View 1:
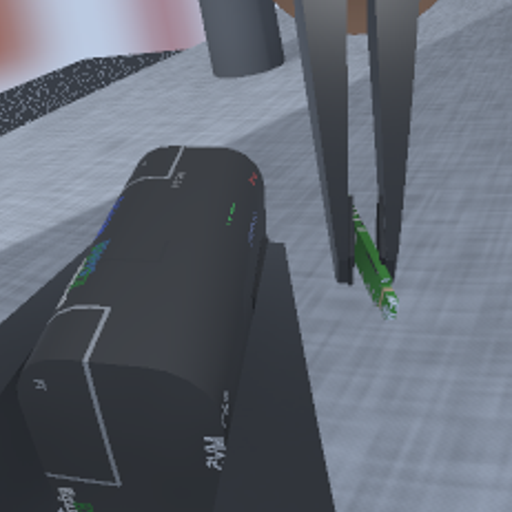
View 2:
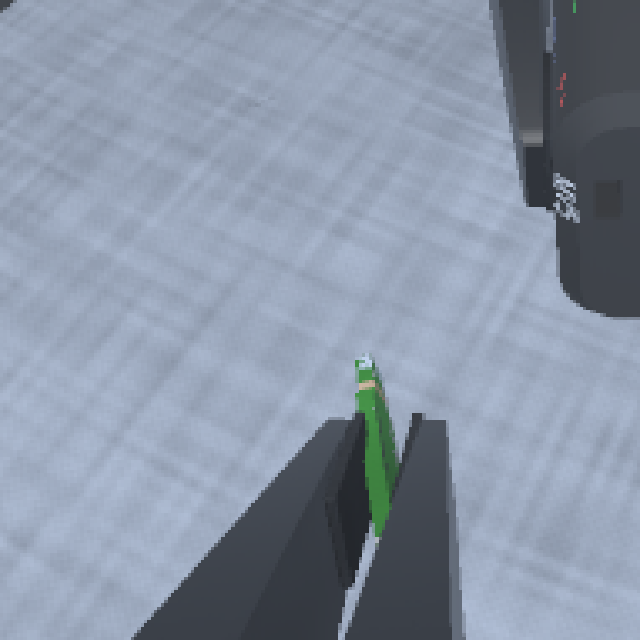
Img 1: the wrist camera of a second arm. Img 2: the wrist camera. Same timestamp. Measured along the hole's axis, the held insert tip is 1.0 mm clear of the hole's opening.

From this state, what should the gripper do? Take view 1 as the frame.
Swing the held insert's tail end 12° right, pivoting on its tip. Roll it 10° clockwise, as seen from its tail end. Move the held insert 26.8 mm left and 22.4 mm toward the camera. Then push it straight in.
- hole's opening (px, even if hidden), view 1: (235,202)
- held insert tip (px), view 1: (392,312)
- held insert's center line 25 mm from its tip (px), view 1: (357,239)
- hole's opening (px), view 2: (608,199)
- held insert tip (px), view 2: (368,365)
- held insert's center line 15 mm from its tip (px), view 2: (384,478)
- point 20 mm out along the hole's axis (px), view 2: (619,372)
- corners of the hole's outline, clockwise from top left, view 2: (594,181), (621,180), (620,217), (595,218)
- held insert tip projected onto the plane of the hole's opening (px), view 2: (369,358)
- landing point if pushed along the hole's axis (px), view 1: (393,316)
